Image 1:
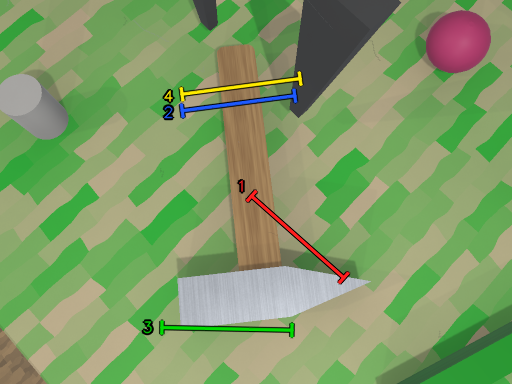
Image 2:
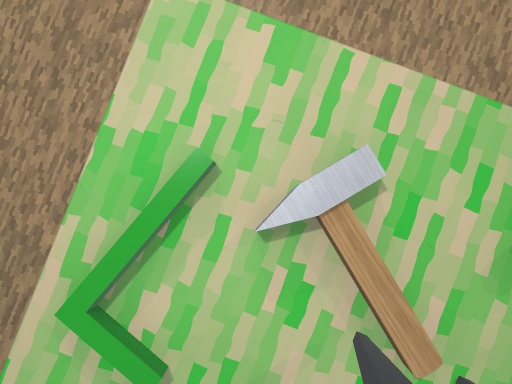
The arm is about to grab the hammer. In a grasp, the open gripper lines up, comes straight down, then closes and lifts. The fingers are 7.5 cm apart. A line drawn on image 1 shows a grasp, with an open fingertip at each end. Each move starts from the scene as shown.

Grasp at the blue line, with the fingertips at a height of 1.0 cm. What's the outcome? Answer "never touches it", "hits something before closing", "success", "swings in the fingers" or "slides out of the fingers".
swings in the fingers

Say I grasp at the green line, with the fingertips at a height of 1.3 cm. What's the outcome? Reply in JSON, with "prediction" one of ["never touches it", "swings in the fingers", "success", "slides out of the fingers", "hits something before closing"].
{"prediction": "slides out of the fingers"}
